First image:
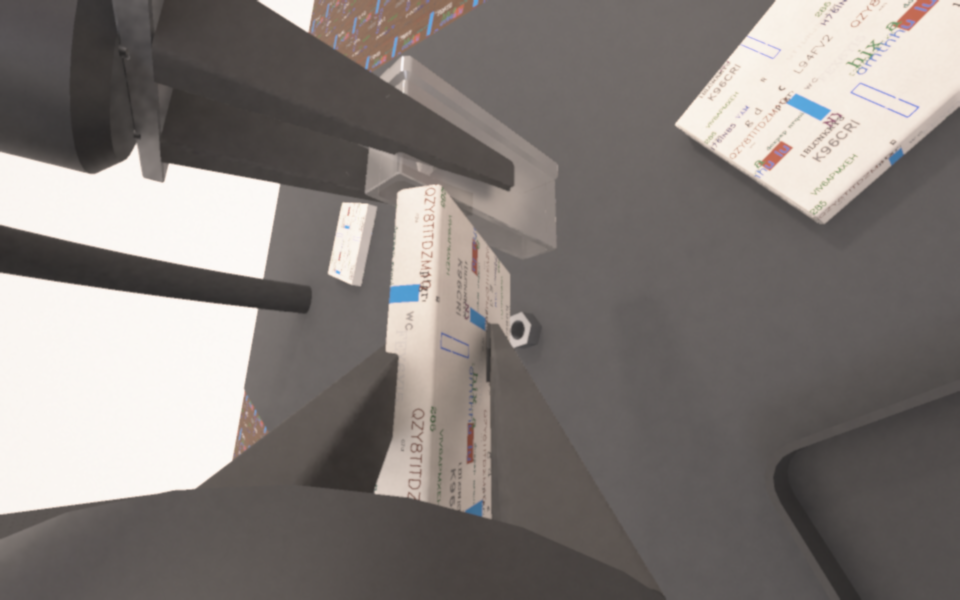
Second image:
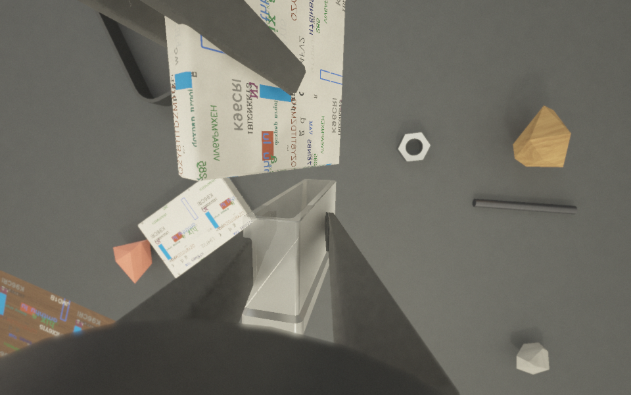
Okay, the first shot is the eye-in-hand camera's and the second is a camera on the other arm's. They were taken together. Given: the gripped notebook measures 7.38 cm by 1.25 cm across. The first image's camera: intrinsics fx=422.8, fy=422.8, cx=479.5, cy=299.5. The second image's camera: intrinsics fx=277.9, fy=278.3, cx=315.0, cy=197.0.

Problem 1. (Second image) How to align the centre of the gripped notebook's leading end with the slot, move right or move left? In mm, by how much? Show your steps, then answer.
Leading end at x=276, y=169, slot at x=302, y=193
Gap along the axis ≈ 11.8 mm
Pushed straight in, it lands at x=276, y=197
Its miss has a component of 25.9 px left
Scale that way ≈ 2.34 px/mm
Offset = 25.9 / 2.34 = 11.1 mm
=> right, 11.1 mm
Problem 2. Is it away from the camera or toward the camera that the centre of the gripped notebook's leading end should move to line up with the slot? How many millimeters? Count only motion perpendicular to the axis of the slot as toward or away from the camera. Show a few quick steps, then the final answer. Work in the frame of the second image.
The second image: leading end at x=276, y=169, slot at x=302, y=193
The first image: leading end at x=466, y=241, slot at x=474, y=225
Let g be the gap along the axis, d the offset away from the second image's camera, and s the offset to the right in the second image
s ≈ -11.1 mm
In the second image it looks 9.7 mm out along the axis: 0.98 g + 0.21 d + 0.01 s = 9.7
In the first image it looks -2.3 mm across the axis (right is positive): 0.89 d - 0.46 s = -2.3
Solving: g = 11.8 mm, d = -8.3 mm
=> away, 8.3 mm
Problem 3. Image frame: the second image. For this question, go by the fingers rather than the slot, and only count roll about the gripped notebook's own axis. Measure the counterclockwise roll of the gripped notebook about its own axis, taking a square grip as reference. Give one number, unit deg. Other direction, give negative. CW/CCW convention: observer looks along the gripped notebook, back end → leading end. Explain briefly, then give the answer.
Across its leading end, its midline runs from x=188, y=179 to x=329, y=162
Square in the fingers, that would run from x=176, y=174 to x=346, y=164
So it's rolled about 17° counterclockwise
=> 17
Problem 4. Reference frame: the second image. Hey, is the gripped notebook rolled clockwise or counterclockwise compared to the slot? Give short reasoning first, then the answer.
Across its leading end, its midline runs from x=188, y=179 to x=329, y=162
Matched to the slot, that would run from x=230, y=184 to x=300, y=160
So it's rolled about 27° clockwise
=> clockwise
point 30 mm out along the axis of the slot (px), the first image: x=472, y=305
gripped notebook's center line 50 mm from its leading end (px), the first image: x=462, y=397
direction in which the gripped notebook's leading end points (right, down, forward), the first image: [0.02, -0.97, 0.25]
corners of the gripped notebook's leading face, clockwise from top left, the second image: x=179, y=177, x=321, y=162, x=338, y=163, x=197, y=181
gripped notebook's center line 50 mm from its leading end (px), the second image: x=274, y=31
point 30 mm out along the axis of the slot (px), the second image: x=303, y=123
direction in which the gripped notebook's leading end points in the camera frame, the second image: [-0.02, 0.97, 0.22]
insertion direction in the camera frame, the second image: [-0.02, 0.97, 0.22]
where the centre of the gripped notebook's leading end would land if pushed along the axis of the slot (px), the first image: x=467, y=208
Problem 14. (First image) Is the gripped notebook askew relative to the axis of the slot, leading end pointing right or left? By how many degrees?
0°
